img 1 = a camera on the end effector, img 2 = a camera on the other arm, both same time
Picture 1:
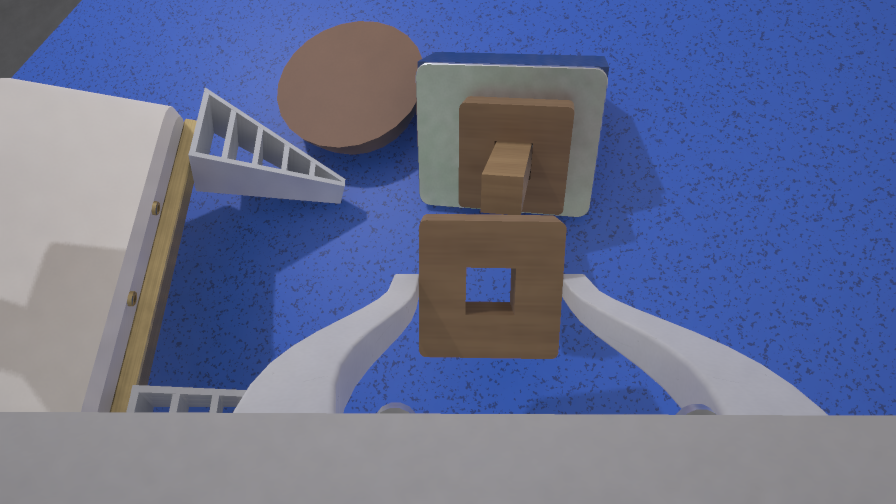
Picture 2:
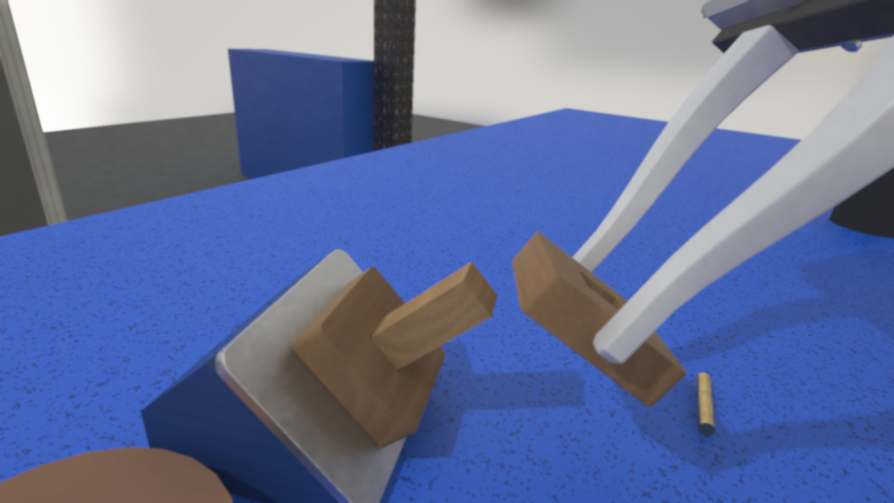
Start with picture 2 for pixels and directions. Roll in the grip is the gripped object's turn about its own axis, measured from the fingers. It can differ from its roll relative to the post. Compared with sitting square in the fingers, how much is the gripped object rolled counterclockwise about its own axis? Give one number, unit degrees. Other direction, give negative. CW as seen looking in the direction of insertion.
-1
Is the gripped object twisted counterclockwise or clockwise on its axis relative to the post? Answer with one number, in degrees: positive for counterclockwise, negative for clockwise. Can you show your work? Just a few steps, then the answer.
Across its leading end, its midline runs from (514, 281) to (629, 368)
Matched to the post, that would run from (514, 280) to (629, 369)
So it's rolled about 1° counterclockwise
=> +1
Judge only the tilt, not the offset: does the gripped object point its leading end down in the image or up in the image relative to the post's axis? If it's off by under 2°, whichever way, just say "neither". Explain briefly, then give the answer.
Leading end at (572, 325)
10 mm back along its center line: (597, 299)
If it were straight, that would be at (605, 309)
The difference has a component of 12.1 px up in the image
At about 3.82 px/mm, that's 12.1 / 3.82 = 3.2 mm
Its tail end leans asin(3.2 / 10) = 19° that way, so its leading end points down in the image
=> Down
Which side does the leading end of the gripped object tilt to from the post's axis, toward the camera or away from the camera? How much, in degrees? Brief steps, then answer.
If it were straight, the gripped object would be seen about 74° from end-on
It's seen about 78° from end-on
Its tail end leans 78 - 74 = 4° away from the camera, so its leading end points toward the camera
=> Toward, 4°
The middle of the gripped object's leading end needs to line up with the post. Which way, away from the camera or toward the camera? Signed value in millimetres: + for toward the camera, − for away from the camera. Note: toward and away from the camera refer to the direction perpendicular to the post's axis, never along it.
+7.2
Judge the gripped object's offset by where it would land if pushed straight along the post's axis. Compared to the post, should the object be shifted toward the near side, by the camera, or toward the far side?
Toward the near side, 7.2 mm.
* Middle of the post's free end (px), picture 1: (501, 195)
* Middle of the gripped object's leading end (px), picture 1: (487, 280)
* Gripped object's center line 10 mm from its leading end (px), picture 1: (490, 289)
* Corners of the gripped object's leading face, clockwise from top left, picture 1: (421, 213), (558, 215), (550, 342), (421, 340)
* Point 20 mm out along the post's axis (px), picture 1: (493, 221)
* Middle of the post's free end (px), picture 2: (481, 288)
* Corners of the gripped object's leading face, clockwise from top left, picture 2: (511, 259), (611, 336), (653, 411), (519, 310)
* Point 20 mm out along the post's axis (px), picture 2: (540, 252)
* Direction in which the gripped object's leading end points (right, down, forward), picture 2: [-0.60, 0.75, 0.26]
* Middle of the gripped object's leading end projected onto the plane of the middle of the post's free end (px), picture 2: (526, 349)
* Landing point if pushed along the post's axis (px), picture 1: (494, 256)
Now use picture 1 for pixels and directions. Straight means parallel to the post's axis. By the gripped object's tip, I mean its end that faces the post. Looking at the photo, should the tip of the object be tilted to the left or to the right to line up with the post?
To the right.
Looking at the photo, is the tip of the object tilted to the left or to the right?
To the left.
